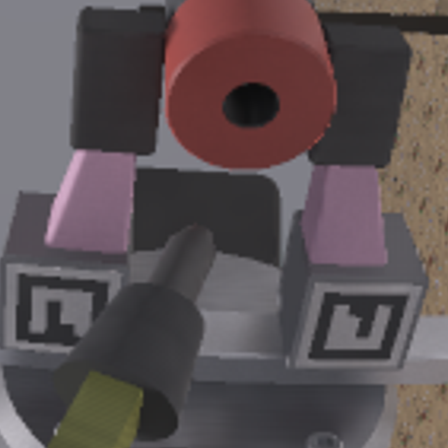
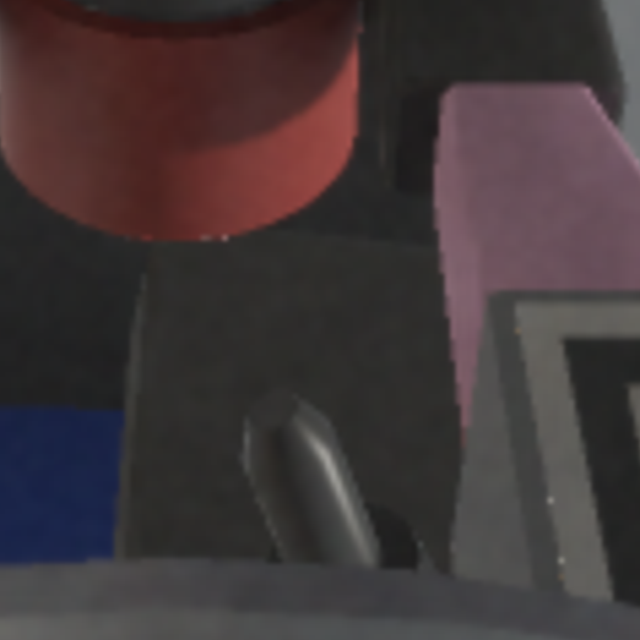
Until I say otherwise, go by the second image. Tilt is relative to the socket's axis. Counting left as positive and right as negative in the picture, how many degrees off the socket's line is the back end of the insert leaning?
-19.7°
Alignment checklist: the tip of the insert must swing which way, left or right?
right
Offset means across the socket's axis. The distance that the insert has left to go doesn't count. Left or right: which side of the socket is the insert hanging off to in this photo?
right
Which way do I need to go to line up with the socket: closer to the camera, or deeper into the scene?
Deeper into the scene.
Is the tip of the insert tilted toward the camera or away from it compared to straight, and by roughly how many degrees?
Away from the camera, 4.9°
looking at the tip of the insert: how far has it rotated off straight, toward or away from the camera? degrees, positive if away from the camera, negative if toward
+4.9°
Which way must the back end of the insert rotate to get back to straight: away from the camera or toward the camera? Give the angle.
Away from the camera, 4.9°
